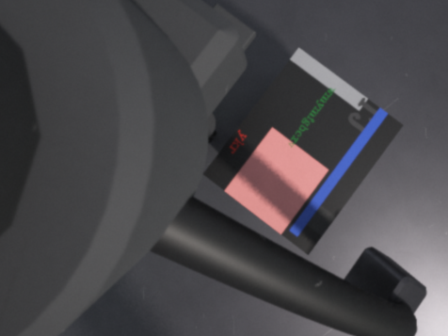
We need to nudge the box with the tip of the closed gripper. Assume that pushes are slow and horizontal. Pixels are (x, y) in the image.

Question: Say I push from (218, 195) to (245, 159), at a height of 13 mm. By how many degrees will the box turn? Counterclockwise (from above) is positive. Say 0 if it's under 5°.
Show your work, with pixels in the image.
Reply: In the image, it goes mostly up.
The center of mass is at (296, 147). Projected to the push's height, it's at (292, 145).
The push's line passes left of the center of mass.
Pushing up, left of the center of mass, turns it clockwise.
Answer: -13
